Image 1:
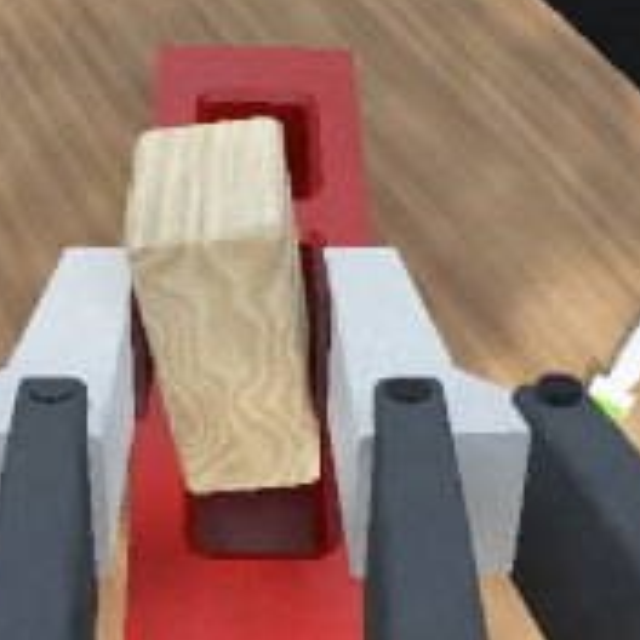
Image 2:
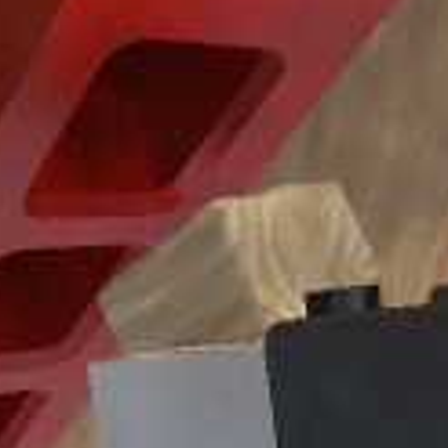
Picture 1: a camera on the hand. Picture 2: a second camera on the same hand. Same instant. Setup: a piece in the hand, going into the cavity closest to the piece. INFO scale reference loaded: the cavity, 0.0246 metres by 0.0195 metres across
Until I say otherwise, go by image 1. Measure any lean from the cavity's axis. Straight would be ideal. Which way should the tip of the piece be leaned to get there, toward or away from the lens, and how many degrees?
Away from the lens, 13°
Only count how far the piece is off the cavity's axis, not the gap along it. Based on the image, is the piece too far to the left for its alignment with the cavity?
Yes
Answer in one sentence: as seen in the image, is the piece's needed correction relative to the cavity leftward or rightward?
Its needed correction is rightward.
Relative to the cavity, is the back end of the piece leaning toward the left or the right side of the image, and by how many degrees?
Toward the left side, 11 degrees
